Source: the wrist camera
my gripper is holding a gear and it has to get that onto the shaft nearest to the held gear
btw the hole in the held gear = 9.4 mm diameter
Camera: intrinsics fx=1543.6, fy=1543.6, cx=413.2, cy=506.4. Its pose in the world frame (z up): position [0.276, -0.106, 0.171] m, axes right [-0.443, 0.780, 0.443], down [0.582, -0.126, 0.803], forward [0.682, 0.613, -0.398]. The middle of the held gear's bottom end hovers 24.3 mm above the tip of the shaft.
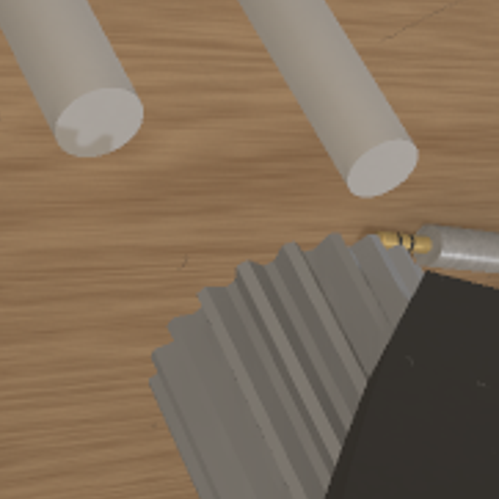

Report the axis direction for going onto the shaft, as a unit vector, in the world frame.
[0.00, 0.00, -1.00]

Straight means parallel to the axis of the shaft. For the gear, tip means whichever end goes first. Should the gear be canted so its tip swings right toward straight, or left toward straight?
Left

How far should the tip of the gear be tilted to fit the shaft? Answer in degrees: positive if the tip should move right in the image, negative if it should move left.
-2°

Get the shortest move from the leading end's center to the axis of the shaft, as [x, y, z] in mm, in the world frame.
[0.5, -6.9, 0.0]

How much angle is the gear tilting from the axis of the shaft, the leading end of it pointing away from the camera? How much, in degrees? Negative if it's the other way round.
0

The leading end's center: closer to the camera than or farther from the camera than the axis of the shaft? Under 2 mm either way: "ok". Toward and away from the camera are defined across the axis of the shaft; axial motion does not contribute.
Farther

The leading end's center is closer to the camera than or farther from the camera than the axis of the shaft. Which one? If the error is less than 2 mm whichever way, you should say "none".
Farther

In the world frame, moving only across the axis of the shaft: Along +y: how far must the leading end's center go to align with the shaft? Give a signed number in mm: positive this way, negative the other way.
-7
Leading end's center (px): (289, 335)
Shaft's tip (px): (99, 123)
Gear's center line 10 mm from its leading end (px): (338, 434)
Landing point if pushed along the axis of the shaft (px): (173, 121)
